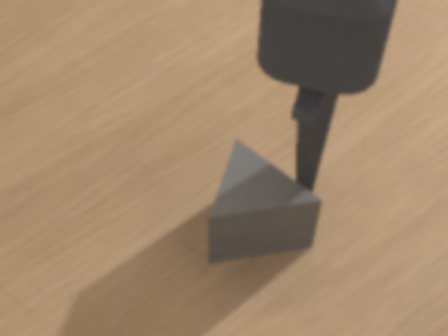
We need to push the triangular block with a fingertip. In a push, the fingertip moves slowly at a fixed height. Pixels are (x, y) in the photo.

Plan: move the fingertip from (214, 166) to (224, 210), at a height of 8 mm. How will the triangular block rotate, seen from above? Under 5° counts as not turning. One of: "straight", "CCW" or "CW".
straight
